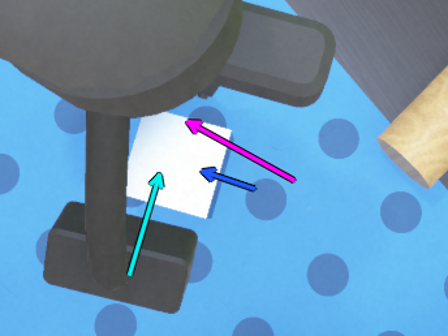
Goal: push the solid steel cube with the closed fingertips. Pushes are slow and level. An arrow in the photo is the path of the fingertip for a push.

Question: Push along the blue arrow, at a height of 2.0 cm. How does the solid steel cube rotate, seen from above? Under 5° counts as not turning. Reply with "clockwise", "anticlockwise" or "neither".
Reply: neither
